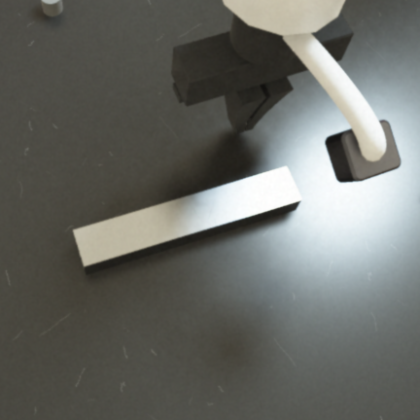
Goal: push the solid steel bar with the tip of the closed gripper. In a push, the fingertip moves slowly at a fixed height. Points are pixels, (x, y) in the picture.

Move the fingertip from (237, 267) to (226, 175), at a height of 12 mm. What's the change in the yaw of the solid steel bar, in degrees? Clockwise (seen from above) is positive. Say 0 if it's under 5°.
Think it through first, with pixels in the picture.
In the picture, it goes mostly up.
The center of mass is at (188, 219).
The push's line passes right of the center of mass.
Pushing up, right of the center of mass, turns it counterclockwise.
Answer: -29
